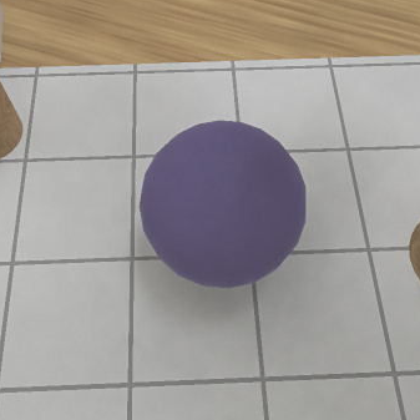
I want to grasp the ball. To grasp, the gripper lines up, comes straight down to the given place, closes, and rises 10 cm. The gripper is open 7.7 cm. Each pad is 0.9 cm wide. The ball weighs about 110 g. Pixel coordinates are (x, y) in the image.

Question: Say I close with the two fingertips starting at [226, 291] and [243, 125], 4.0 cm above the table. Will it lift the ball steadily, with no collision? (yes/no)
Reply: yes
